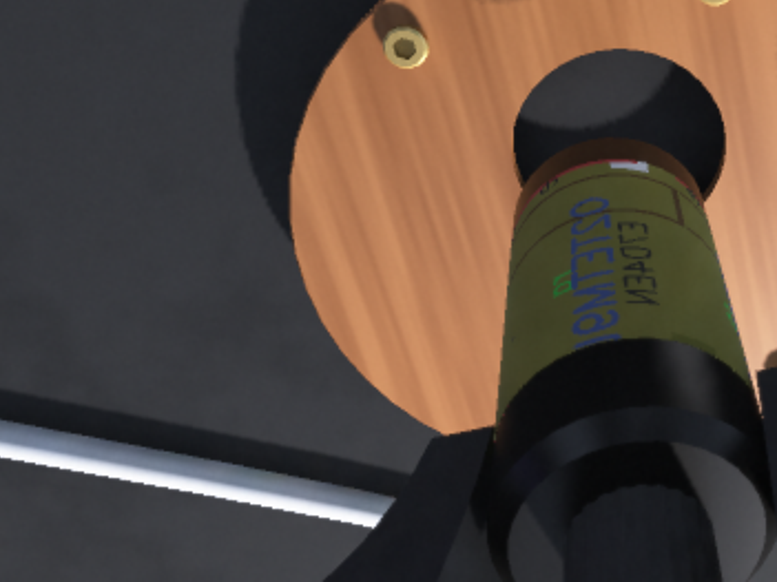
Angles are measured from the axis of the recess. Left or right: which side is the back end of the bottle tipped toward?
Right

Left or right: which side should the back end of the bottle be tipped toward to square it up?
Left

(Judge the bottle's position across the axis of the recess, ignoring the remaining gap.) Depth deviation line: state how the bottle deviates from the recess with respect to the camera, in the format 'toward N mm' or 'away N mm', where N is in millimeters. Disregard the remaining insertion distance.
away 0.9 mm

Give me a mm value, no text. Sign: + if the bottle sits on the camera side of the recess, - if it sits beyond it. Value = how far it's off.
-0.9

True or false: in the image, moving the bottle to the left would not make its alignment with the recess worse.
False
